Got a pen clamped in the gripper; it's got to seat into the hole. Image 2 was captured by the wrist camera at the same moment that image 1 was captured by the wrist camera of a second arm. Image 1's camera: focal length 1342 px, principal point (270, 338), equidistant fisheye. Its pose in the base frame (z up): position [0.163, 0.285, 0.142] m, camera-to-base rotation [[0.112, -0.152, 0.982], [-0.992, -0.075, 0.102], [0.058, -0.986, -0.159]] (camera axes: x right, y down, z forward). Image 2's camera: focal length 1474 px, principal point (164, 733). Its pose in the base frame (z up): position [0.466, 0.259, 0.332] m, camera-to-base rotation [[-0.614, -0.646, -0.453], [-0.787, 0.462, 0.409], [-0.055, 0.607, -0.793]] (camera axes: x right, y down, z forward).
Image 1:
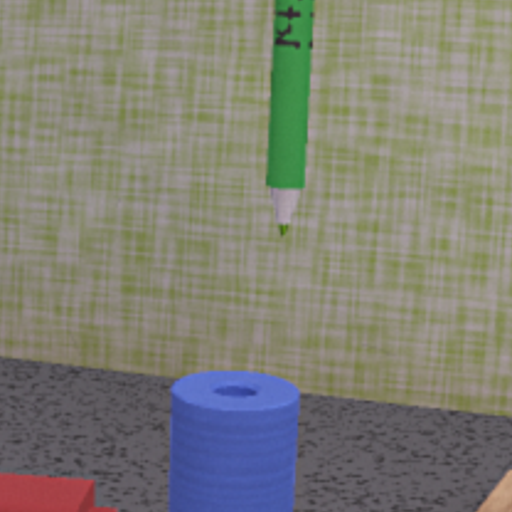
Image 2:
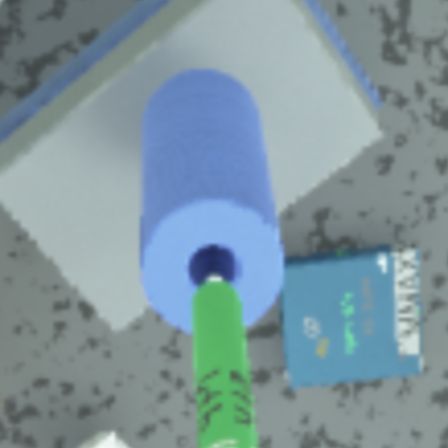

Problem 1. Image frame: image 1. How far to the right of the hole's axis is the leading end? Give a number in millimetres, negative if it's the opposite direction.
+7
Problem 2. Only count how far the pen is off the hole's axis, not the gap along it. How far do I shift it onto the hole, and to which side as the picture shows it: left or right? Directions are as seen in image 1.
7 mm to the left
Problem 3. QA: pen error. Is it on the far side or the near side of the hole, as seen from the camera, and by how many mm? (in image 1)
Far side, 9 mm
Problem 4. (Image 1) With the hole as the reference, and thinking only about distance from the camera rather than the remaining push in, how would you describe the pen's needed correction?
Closer to the camera
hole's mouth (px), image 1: (235, 388)
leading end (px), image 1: (282, 235)
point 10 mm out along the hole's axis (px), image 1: (237, 335)
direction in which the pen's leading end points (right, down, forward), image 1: [-0.05, 0.96, 0.26]
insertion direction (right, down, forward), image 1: [-0.05, 0.96, 0.26]
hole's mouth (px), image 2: (212, 270)
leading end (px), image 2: (213, 276)
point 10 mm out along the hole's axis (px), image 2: (214, 298)
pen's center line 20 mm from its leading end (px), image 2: (219, 340)
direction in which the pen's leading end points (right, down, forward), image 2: [-0.01, -0.67, 0.74]
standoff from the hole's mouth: 27 mm
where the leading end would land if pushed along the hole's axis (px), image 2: (207, 201)
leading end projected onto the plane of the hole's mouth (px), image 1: (276, 376)
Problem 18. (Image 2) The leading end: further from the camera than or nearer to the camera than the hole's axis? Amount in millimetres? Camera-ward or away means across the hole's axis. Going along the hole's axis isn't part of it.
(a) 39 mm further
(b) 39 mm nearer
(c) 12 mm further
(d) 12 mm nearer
d
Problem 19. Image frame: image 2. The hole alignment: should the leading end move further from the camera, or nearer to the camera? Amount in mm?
12 mm further
